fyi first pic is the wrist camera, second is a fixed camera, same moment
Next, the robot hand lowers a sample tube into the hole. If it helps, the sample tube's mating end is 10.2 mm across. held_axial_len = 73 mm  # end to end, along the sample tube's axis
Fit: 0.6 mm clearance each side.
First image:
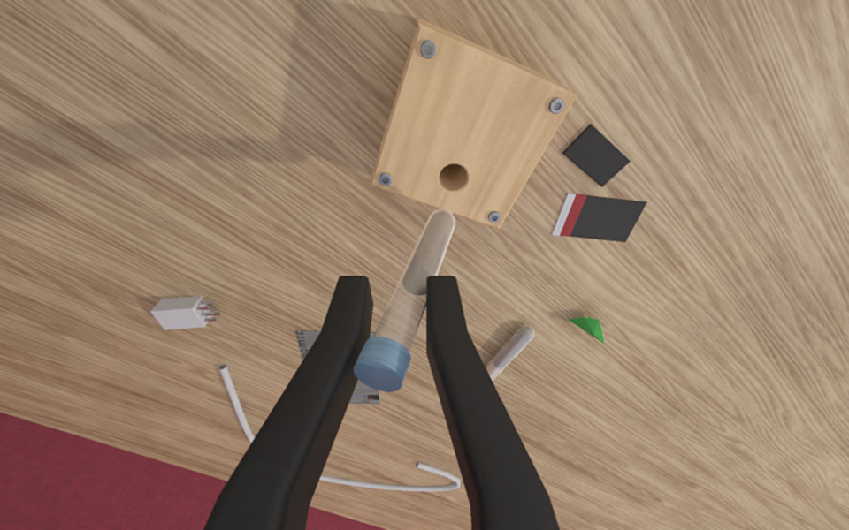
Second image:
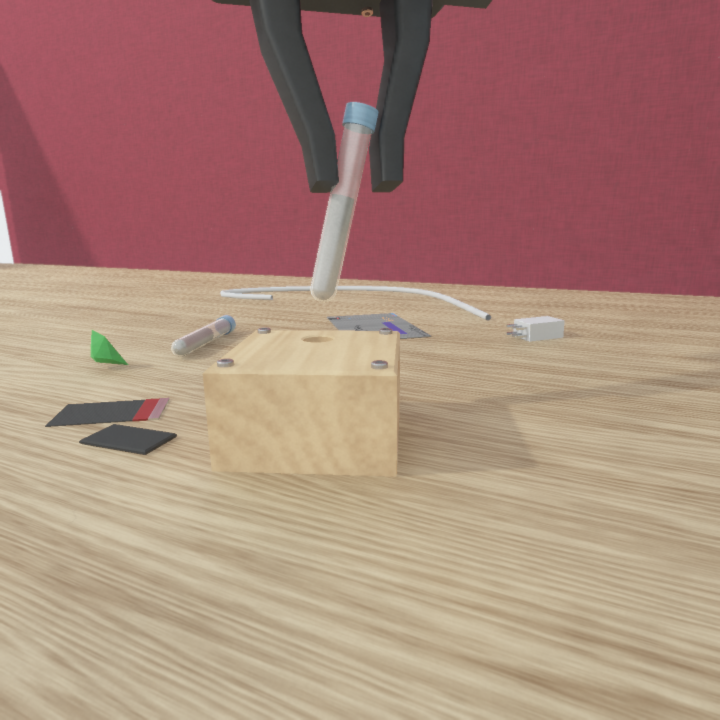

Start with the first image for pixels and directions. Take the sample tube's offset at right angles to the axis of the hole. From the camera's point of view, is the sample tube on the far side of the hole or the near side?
The far side

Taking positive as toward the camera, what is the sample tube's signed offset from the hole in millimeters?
-9.4 mm

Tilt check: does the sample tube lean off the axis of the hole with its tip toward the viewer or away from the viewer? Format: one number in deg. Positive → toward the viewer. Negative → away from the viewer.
1.2

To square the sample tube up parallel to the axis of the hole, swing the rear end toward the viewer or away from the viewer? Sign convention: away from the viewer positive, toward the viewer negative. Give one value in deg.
-1.2

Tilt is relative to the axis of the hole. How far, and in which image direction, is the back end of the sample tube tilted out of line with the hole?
15.4° to the left

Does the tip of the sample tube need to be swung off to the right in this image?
No.

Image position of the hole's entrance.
x=453, y=178

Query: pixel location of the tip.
x=444, y=215

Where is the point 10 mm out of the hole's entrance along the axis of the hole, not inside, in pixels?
x=455, y=189

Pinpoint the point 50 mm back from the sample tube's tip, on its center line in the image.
x=406, y=307

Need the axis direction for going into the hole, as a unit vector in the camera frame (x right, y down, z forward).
[0.00, -0.60, 0.80]

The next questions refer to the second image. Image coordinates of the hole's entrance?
x=317, y=338

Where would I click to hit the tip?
x=320, y=301

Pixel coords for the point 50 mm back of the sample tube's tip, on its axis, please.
x=348, y=171

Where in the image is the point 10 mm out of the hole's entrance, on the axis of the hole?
x=317, y=312

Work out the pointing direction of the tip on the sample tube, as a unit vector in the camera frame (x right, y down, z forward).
[-0.22, 0.97, 0.13]

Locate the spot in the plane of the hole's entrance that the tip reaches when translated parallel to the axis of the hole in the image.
x=321, y=332

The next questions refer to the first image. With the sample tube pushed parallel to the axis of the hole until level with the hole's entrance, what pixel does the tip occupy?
x=443, y=201
